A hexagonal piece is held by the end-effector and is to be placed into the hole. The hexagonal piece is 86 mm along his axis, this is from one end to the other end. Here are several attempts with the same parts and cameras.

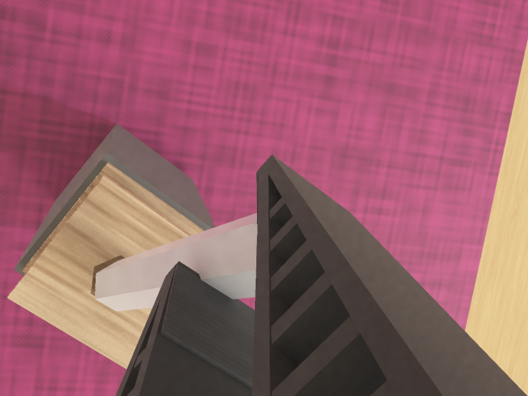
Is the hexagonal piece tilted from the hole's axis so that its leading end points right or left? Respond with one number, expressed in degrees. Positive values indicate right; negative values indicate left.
-17

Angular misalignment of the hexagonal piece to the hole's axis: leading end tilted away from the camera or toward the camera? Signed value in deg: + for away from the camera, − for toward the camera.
26
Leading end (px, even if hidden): (116, 285)
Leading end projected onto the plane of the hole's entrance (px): (116, 281)
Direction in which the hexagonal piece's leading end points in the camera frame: [-0.53, 0.27, 0.80]

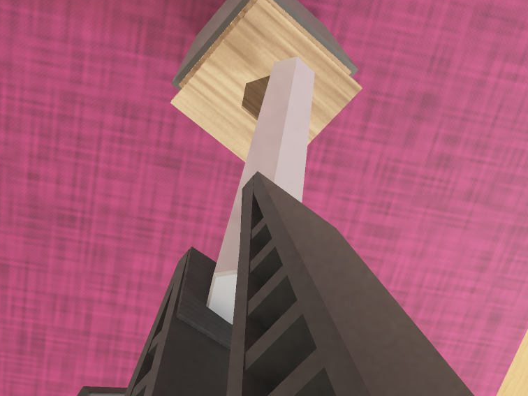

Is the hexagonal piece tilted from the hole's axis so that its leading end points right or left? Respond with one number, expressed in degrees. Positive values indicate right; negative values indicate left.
9

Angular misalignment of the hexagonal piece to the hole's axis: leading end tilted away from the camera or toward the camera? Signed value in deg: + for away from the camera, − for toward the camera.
-6
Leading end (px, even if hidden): (291, 77)
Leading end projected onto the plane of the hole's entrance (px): (289, 70)
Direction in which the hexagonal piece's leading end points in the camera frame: [0.11, -0.48, 0.87]

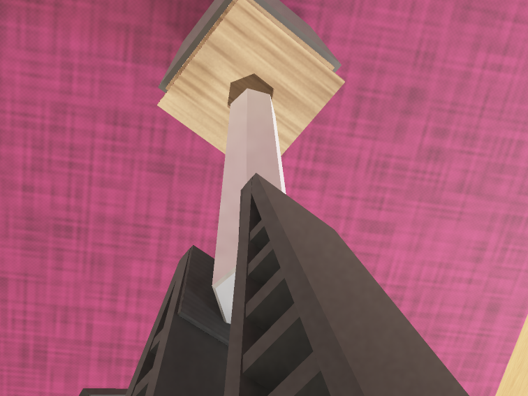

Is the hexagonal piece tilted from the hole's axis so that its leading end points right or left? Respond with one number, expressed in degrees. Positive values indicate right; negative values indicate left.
1

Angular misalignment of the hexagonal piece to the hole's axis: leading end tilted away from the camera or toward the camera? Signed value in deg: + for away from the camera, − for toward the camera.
-1
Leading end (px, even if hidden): (253, 109)
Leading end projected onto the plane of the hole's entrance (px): (252, 99)
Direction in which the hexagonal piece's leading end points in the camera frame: [-0.04, -0.37, 0.93]
